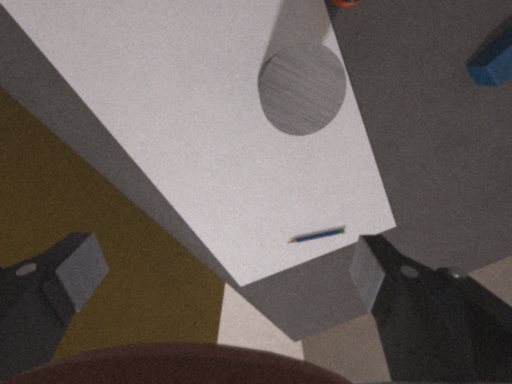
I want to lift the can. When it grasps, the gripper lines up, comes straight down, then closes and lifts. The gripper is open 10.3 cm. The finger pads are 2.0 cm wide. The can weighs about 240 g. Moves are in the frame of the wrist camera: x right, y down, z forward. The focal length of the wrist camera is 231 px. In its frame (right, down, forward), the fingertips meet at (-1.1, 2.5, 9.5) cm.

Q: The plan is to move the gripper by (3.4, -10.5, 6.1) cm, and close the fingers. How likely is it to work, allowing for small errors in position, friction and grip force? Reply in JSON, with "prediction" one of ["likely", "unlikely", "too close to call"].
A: {"prediction": "likely"}

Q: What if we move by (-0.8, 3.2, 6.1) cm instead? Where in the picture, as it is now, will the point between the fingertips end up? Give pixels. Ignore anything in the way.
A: (227, 276)

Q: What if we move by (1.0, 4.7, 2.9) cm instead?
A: (254, 326)

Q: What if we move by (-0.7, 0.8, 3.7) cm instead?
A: (223, 250)

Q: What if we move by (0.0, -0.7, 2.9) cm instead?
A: (235, 226)
